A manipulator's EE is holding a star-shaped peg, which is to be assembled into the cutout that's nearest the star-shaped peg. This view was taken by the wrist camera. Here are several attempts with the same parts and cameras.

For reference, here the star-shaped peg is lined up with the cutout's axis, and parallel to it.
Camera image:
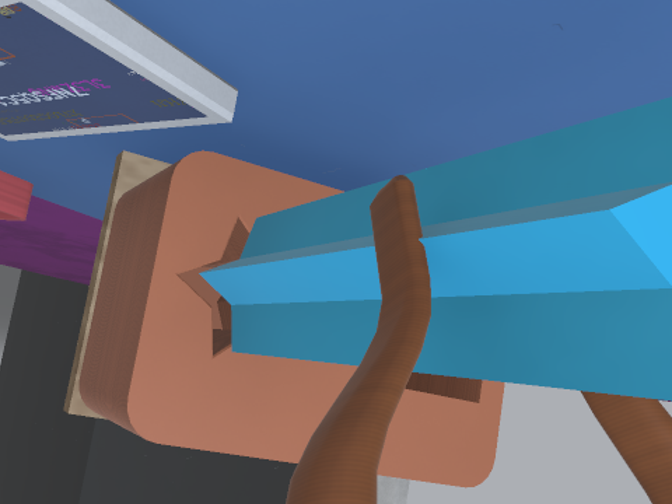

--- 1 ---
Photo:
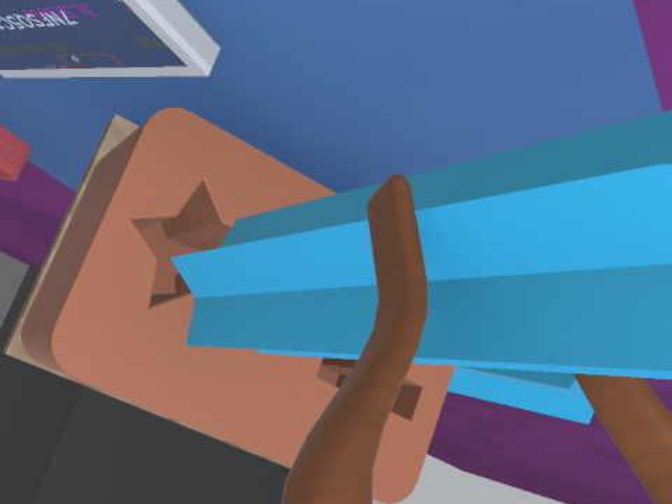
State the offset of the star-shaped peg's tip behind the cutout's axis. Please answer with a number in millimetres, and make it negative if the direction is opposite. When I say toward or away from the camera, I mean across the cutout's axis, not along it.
1.0

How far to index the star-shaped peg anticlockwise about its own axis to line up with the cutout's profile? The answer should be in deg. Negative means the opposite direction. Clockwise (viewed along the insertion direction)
1

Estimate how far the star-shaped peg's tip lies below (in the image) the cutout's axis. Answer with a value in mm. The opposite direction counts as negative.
11.0

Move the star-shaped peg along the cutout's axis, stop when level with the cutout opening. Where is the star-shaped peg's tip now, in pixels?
[206, 292]

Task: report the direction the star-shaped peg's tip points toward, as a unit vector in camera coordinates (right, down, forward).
[-0.48, 0.07, 0.87]

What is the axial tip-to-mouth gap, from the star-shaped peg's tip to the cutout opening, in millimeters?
16.1

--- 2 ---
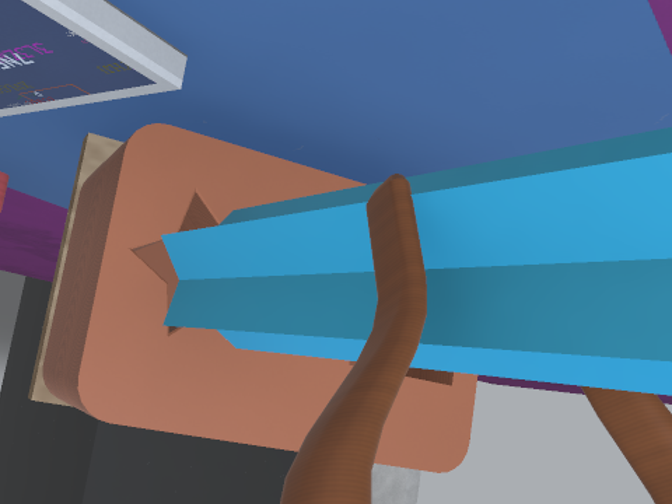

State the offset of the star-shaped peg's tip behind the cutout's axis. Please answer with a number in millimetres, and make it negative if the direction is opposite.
-1.8

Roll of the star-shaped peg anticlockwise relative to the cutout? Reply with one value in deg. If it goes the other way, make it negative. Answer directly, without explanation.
-23

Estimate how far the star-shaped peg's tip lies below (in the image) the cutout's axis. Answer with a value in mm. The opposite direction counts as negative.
3.7

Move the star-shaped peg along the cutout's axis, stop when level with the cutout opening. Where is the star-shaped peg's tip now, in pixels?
[201, 281]

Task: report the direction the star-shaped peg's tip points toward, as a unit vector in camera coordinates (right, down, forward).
[-0.52, 0.04, 0.85]

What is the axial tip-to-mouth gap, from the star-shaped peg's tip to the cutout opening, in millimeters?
9.6

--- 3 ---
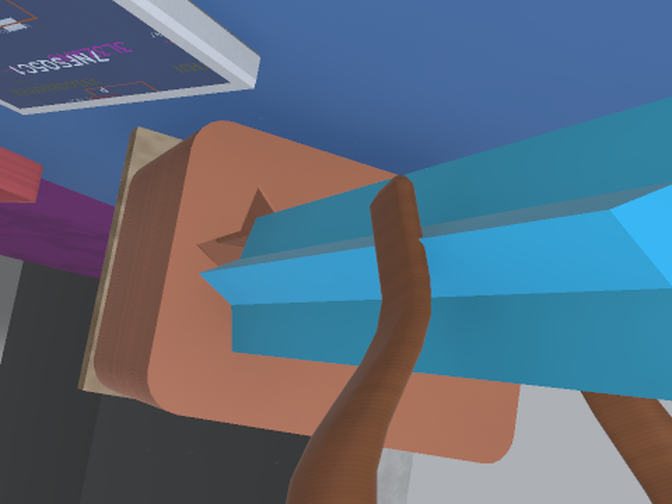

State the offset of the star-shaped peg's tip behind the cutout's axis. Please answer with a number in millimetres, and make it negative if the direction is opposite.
-4.7

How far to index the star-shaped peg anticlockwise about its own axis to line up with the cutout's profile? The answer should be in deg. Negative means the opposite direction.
0

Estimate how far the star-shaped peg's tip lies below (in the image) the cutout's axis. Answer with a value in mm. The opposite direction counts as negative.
6.8

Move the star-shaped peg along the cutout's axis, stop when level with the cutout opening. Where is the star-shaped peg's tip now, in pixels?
[253, 289]

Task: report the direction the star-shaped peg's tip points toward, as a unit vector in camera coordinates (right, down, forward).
[-0.38, 0.06, 0.92]

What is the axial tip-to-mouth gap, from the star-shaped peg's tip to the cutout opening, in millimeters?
6.1

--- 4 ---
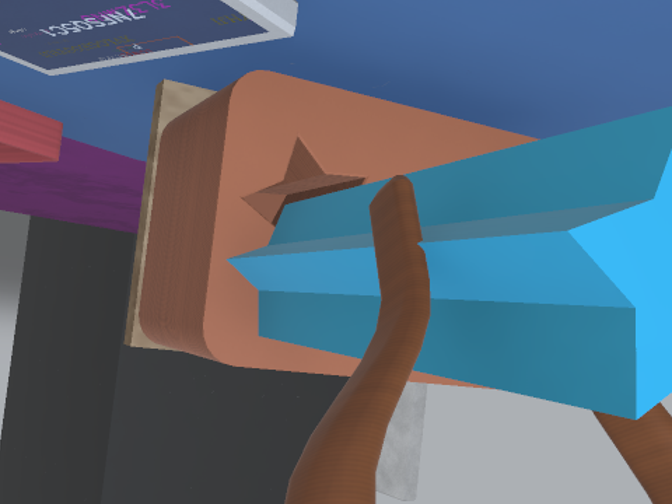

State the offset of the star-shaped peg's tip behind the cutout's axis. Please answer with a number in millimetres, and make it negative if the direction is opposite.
-8.5

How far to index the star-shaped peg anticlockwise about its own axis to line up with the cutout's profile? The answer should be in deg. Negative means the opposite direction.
5

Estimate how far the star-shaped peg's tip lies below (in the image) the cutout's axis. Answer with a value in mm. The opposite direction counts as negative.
16.3

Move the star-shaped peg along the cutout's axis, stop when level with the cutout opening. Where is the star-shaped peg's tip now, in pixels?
[287, 274]

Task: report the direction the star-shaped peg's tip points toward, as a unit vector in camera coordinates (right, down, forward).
[-0.29, 0.01, 0.96]

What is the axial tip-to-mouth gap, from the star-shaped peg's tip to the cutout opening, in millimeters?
2.3

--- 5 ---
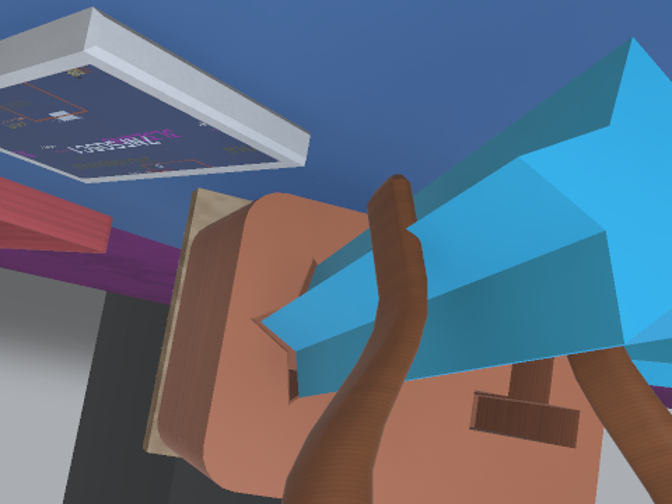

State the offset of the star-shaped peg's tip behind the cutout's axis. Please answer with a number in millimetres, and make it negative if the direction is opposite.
0.1

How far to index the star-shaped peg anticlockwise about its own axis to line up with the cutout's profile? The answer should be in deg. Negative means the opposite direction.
0

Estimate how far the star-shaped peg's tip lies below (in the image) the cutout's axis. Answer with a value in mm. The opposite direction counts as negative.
0.3

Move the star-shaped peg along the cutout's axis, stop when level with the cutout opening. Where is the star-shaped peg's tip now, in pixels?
[324, 334]

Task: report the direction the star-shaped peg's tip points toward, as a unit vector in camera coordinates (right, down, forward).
[-0.18, 0.21, 0.96]

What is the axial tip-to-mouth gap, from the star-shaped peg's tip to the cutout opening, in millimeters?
2.7

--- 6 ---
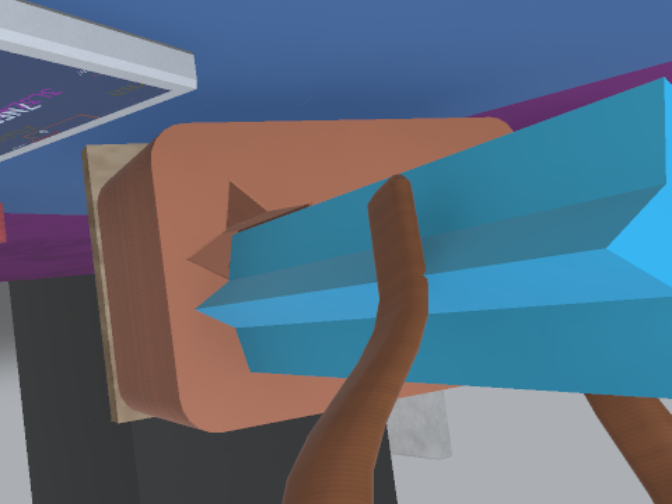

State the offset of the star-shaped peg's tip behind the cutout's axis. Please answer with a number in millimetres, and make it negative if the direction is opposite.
-3.2

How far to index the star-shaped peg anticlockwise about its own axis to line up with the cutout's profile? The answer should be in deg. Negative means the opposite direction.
-1

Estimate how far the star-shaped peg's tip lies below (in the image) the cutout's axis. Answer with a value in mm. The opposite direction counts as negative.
11.9

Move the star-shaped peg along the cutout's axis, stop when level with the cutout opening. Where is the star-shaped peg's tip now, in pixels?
[260, 300]

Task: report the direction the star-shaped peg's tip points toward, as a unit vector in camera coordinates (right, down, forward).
[-0.38, 0.10, 0.92]

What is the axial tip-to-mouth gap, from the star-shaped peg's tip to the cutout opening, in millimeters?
0.2

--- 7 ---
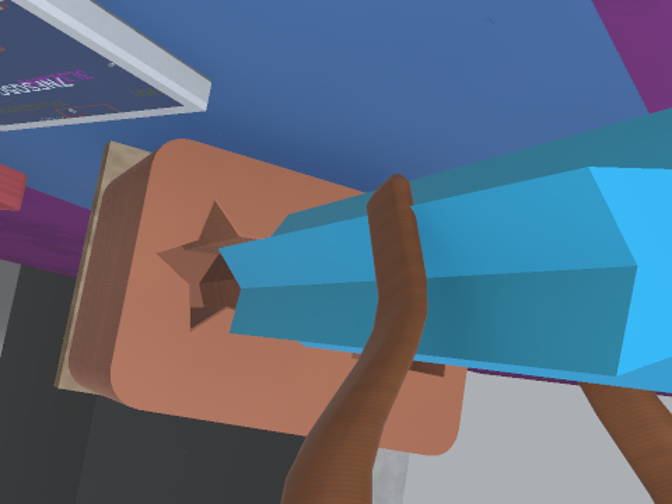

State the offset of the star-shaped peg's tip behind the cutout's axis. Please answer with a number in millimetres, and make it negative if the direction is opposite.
3.6

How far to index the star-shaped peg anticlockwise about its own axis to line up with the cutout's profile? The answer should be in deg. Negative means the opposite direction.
17

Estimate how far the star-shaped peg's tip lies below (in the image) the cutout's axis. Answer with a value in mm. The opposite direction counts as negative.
5.7

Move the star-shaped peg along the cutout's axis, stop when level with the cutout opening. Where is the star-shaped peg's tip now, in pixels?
[237, 287]

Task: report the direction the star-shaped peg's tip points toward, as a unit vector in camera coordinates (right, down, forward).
[-0.32, 0.05, 0.94]

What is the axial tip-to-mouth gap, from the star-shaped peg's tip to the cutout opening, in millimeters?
25.3
